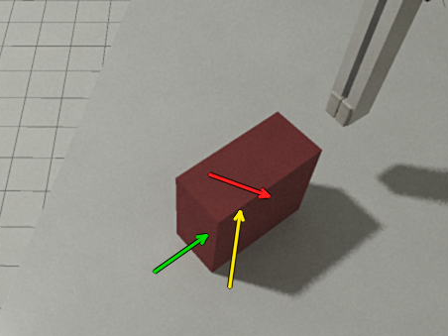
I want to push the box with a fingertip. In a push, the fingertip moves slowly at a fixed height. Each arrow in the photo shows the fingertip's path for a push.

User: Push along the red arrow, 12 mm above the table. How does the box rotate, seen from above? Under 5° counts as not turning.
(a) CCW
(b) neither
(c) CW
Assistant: c
